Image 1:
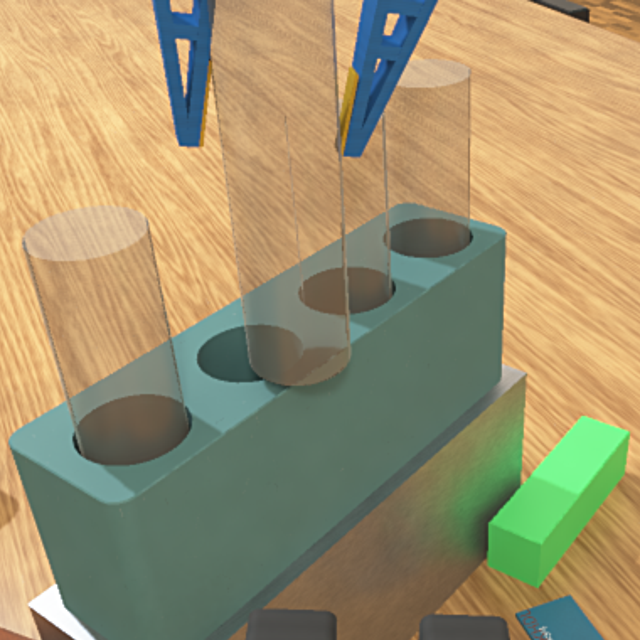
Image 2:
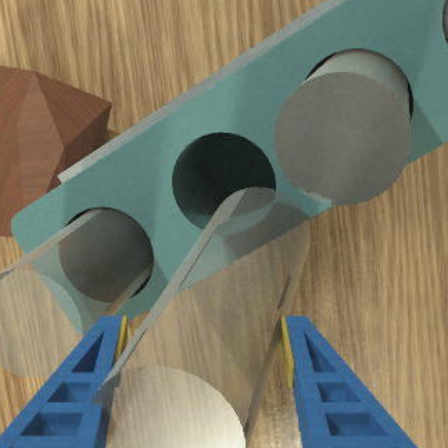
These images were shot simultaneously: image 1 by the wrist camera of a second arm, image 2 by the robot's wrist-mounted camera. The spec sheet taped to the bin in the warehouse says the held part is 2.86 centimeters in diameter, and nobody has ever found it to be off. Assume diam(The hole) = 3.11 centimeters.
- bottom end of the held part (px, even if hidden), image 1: (300, 356)
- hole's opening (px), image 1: (250, 352)
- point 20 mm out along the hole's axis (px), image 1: (241, 291)
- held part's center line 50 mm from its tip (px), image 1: (285, 195)
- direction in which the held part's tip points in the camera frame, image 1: [0.03, 0.77, 0.64]
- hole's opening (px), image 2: (223, 184)
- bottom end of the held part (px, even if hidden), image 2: (261, 233)
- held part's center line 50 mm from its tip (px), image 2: (225, 307)
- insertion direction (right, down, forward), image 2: [0.23, -0.24, 0.95]
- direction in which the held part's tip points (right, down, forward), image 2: [0.23, -0.31, 0.92]
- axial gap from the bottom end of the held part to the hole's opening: 3 mm
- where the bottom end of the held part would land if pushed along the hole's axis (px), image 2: (262, 229)
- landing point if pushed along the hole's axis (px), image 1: (301, 366)

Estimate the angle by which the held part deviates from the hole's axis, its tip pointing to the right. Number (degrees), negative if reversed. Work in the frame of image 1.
-1

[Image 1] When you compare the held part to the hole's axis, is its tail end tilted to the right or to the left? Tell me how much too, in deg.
right, 1°

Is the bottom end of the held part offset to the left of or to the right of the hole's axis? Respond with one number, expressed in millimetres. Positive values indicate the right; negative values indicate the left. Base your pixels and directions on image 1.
+14

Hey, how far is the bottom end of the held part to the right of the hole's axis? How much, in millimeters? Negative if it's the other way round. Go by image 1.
+14

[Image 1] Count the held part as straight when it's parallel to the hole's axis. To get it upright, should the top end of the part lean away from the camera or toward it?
away

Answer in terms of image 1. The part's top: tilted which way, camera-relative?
Toward the camera.

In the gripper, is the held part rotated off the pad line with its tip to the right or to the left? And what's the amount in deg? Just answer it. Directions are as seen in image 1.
right, 13°

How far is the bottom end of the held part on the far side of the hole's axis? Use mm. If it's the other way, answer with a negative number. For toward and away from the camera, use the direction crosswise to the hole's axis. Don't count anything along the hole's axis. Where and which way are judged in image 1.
-11
